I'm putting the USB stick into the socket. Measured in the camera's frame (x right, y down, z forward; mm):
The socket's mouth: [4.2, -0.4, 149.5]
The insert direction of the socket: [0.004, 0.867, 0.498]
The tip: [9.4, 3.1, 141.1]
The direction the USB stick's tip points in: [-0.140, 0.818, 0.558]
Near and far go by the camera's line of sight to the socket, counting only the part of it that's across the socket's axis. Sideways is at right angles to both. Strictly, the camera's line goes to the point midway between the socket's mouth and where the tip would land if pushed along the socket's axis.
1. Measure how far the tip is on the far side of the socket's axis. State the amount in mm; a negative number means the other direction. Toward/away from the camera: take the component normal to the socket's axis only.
-8.8
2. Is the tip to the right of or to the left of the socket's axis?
right
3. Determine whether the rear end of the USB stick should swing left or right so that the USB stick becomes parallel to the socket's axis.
left
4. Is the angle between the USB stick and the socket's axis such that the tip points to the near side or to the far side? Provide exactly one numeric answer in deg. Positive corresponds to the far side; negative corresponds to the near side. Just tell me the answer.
4
